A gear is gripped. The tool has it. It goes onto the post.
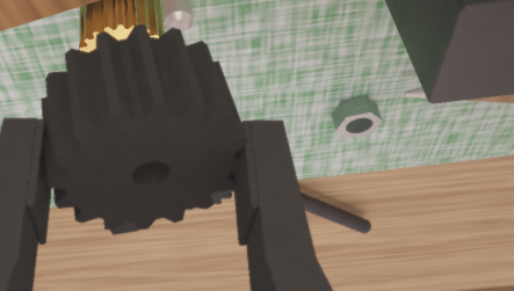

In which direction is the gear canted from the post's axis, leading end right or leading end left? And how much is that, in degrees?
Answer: 7° left
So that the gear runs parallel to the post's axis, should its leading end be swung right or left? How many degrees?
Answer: 7° right
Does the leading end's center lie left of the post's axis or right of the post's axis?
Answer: left
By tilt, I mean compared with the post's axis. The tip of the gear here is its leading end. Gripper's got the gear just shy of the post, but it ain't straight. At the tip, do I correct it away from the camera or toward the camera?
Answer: Toward
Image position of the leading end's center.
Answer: [133, 94]
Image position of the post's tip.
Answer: [179, 25]
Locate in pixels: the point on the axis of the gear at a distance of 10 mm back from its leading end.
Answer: [142, 134]
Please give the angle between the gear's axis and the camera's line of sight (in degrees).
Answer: 47
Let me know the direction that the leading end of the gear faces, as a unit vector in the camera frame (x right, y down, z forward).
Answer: [-0.18, -0.69, 0.70]
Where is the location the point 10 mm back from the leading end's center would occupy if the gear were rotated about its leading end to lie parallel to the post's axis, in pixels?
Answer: [135, 138]
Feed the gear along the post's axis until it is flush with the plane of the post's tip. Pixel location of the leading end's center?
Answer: [129, 26]
